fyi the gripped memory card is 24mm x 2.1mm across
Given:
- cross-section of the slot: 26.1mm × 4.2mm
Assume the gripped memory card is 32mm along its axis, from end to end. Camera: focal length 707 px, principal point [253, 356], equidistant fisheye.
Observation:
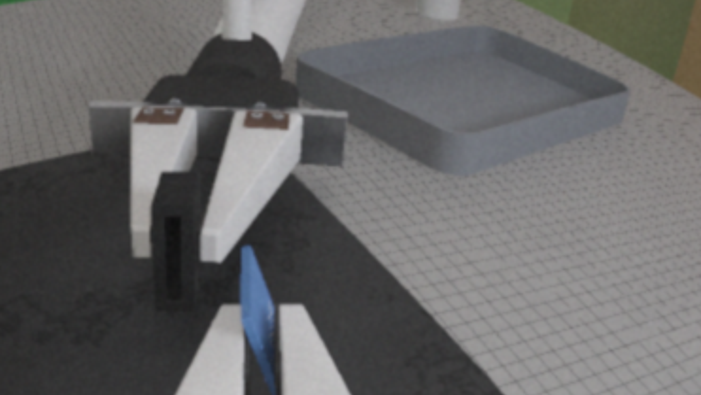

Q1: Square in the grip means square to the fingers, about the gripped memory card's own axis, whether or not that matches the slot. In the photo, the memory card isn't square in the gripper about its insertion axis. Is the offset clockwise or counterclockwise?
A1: Counterclockwise
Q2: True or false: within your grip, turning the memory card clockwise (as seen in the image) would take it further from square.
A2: False
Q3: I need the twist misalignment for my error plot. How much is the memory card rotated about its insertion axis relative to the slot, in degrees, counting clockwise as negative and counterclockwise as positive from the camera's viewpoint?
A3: 20°
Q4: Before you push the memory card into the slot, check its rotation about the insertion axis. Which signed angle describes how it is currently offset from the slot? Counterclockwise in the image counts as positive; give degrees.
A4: +20°
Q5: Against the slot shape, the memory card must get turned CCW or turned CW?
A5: CW
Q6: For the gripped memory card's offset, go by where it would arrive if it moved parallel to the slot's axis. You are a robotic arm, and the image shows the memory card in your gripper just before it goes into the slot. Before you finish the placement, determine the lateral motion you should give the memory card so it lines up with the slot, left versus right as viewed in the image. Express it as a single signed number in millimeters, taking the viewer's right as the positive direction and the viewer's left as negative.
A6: -24 mm
